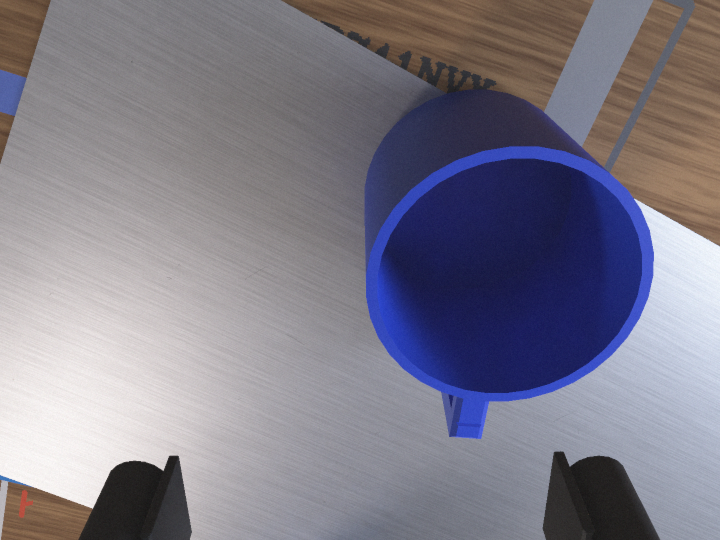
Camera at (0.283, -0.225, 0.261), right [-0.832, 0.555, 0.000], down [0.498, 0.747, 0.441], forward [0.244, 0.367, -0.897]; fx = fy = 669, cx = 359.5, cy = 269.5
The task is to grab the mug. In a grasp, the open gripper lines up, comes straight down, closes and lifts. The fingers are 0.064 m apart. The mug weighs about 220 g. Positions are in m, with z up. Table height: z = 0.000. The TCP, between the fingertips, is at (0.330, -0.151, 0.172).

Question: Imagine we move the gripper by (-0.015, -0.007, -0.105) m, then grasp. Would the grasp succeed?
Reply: Yes

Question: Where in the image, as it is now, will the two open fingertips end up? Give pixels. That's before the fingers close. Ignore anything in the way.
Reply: (289, 207) and (497, 205)

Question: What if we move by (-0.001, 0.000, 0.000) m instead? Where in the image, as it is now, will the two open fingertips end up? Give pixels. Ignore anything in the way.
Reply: (188, 492) and (550, 488)

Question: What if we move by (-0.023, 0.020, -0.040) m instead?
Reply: (356, 379) and (630, 376)
